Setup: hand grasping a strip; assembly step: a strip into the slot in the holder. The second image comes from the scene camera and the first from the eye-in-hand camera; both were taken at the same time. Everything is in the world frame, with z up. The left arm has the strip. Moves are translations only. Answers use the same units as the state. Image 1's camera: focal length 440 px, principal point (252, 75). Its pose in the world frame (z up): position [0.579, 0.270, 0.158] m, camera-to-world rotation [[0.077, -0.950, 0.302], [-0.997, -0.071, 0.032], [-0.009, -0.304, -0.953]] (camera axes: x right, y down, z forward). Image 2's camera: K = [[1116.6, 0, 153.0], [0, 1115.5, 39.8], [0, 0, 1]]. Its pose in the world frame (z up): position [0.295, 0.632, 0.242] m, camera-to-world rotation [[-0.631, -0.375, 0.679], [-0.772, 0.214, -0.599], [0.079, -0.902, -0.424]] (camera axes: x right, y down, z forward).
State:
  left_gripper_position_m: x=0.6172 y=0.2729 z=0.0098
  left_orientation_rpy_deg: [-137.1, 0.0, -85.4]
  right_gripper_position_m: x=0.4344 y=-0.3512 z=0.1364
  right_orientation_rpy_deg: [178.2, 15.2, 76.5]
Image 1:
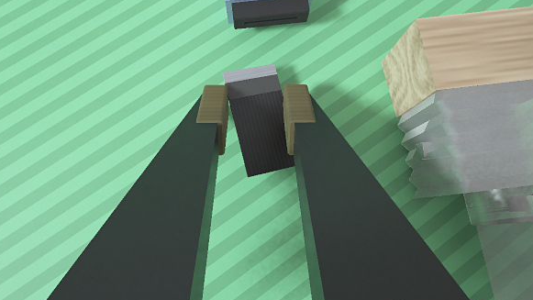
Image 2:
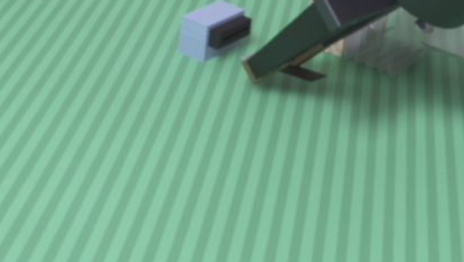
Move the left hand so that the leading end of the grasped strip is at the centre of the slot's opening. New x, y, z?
x=0.6351 y=0.2661 z=0.0120
